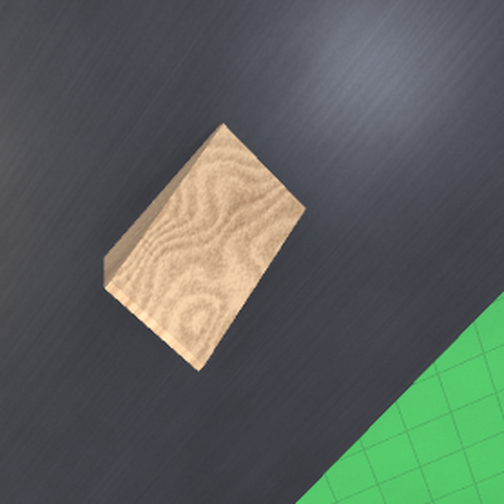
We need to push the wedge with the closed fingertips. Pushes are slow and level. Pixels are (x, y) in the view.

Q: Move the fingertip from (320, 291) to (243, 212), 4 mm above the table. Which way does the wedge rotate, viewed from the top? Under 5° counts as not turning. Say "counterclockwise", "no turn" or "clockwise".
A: counterclockwise
